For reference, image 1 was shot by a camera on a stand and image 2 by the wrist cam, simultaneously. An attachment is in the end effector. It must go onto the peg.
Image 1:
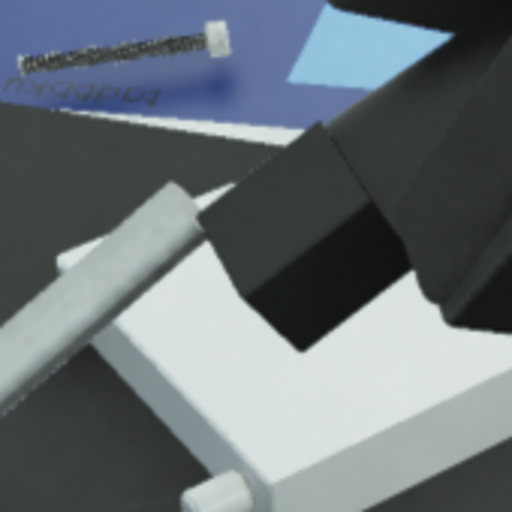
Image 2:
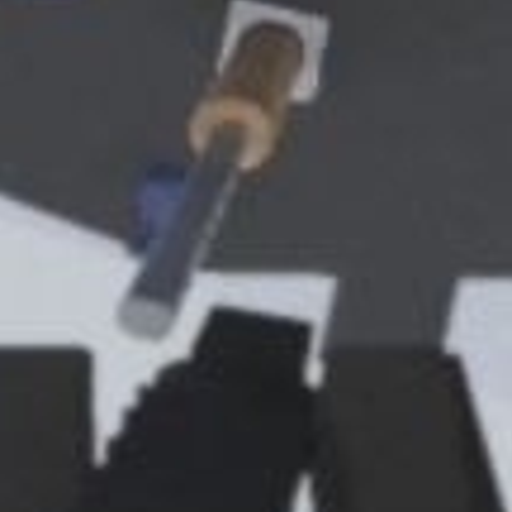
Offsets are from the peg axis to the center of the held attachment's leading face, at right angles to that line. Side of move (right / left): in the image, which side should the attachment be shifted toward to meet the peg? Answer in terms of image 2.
Left

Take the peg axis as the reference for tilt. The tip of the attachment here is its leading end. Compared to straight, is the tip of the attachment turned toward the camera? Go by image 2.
No

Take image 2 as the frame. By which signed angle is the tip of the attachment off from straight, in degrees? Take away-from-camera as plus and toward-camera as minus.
+5°

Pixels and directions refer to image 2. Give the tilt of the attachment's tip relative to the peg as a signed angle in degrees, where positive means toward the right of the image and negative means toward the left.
+2°

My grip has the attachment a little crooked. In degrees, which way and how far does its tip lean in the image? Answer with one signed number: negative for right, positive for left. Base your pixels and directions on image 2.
-2°

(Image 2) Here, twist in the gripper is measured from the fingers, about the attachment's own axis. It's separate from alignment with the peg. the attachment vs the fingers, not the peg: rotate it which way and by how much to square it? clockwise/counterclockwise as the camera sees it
counterclockwise, 7°

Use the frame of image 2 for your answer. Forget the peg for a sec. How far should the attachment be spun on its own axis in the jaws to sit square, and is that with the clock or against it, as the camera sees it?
7 degrees against the clock

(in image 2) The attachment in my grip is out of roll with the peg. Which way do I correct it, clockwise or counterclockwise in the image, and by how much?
Clockwise, by 4°.
